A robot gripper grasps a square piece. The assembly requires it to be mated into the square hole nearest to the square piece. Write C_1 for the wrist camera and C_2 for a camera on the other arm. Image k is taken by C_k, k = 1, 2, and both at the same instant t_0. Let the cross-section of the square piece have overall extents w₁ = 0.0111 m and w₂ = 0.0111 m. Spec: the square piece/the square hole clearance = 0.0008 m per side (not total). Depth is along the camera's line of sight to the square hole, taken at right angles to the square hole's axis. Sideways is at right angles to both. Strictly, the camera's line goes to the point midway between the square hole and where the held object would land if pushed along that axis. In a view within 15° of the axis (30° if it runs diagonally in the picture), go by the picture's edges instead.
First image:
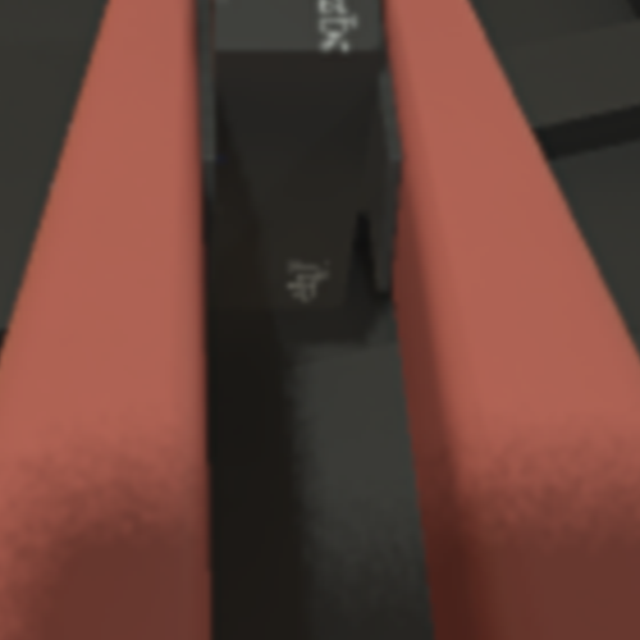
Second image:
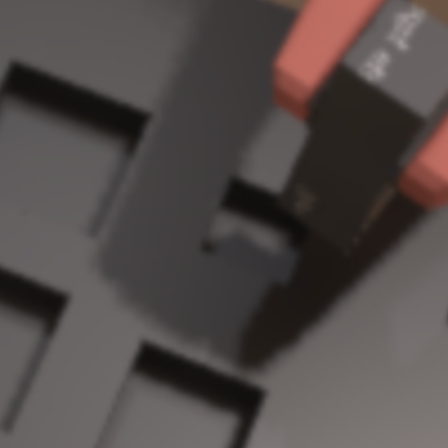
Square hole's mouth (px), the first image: (336, 286)
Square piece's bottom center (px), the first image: (271, 246)
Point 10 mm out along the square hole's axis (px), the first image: (347, 236)
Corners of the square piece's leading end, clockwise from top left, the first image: (204, 186), (335, 186), (342, 308), (205, 308)
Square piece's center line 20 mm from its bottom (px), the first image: (282, 122)
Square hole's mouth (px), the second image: (259, 229)
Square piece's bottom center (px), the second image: (335, 197)
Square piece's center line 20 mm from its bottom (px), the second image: (371, 129)
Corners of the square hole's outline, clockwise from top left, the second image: (231, 174), (318, 208), (288, 285), (199, 250)
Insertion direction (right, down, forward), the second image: [-0.01, 0.45, 0.89]
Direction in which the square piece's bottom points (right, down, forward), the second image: [-0.01, 0.41, 0.91]
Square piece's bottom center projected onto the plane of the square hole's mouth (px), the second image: (313, 242)
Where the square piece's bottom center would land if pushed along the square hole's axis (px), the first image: (261, 315)

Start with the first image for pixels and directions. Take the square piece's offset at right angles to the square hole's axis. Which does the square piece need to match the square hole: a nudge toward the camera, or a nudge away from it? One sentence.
It needs a nudge away from the camera.

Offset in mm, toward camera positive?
4.3 mm

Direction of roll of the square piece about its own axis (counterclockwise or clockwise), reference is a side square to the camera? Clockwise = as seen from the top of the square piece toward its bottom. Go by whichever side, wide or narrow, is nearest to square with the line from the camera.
Counterclockwise

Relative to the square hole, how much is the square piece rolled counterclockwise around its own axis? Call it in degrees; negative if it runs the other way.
-15

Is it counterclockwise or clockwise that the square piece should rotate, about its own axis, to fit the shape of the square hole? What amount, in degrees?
15 deg counterclockwise

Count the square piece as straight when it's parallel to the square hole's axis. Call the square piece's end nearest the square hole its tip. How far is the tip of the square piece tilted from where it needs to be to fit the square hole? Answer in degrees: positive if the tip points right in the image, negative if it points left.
+2°

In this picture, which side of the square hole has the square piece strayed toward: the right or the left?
It has strayed toward the left.

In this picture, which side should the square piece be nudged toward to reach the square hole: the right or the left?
It should be nudged toward the right.
